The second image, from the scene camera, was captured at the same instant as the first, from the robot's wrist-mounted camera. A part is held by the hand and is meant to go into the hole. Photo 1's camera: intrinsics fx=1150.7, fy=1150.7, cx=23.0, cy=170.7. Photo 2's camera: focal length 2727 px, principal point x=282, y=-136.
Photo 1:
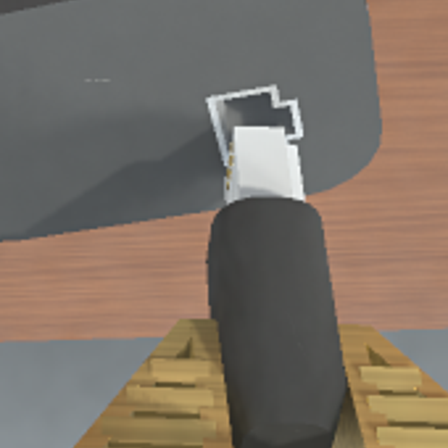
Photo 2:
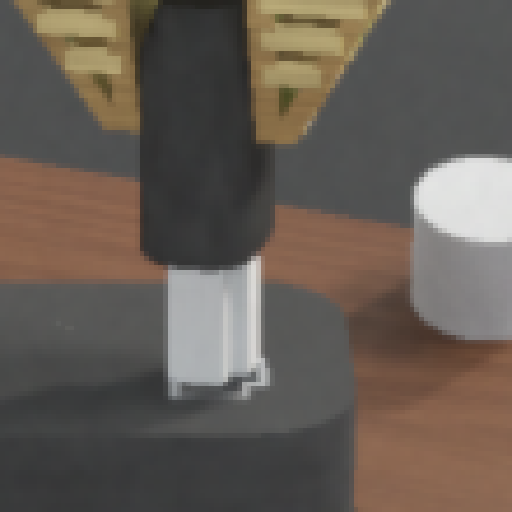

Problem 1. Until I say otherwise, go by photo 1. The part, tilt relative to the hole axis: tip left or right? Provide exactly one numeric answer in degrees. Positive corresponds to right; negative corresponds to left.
0
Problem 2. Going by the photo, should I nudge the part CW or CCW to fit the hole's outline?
Nudge it 16° CCW.
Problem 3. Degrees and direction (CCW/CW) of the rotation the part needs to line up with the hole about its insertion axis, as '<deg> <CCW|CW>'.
16 CCW
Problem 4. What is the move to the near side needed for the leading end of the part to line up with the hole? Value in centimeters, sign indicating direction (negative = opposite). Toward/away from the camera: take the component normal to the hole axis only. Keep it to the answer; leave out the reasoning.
0.3
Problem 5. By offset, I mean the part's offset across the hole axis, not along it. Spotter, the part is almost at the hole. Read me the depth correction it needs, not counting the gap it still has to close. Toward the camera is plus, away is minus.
+3 mm
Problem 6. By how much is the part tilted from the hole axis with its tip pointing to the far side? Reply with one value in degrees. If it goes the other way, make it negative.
2
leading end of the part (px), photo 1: x=253, y=155
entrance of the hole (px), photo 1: x=249, y=126
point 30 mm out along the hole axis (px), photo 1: x=270, y=310
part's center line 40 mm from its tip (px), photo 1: x=280, y=411
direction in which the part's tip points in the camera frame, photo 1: [0.06, -0.74, 0.67]
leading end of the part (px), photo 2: x=208, y=365
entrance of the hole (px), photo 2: x=209, y=372
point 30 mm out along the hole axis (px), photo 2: x=210, y=133
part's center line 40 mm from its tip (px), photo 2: x=207, y=37
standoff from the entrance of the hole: 0.2 cm
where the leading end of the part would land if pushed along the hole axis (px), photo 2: x=208, y=383
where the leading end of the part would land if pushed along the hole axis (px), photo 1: x=251, y=142
